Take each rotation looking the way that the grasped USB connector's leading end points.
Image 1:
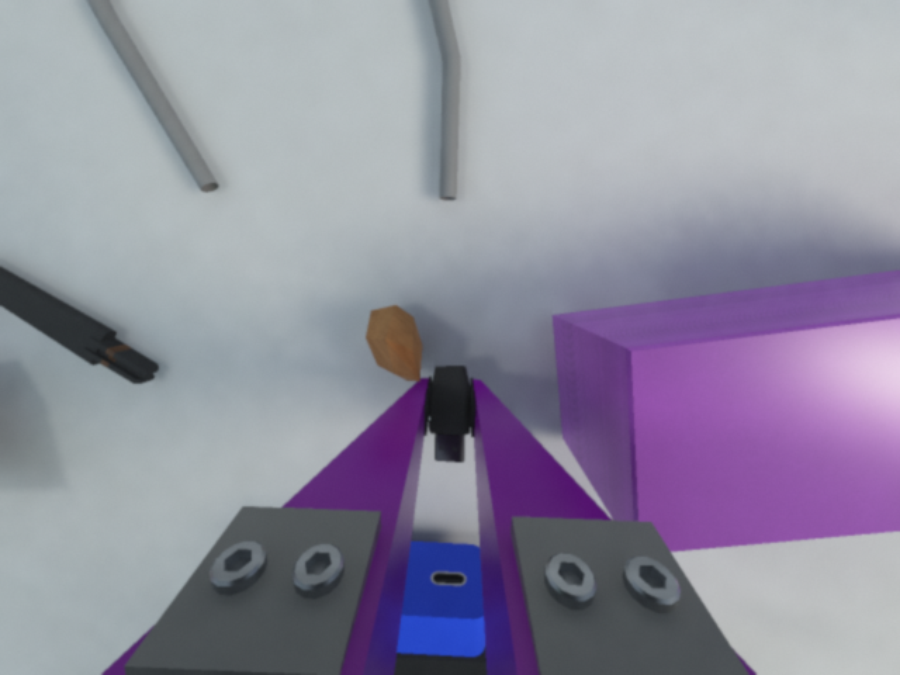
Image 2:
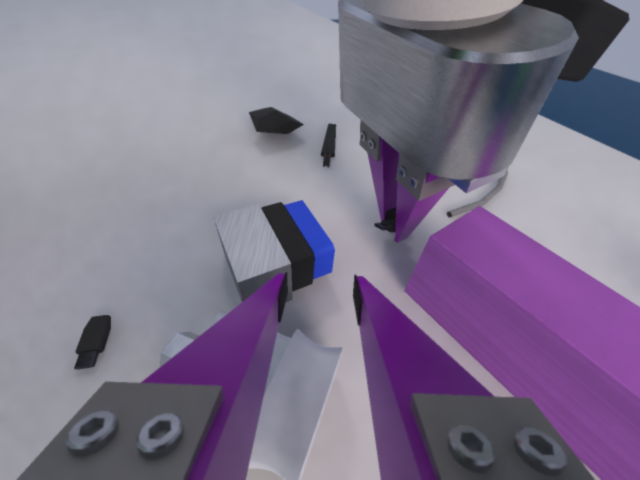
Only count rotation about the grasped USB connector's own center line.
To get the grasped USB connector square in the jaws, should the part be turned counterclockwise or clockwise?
counterclockwise

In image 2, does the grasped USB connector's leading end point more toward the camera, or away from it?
toward
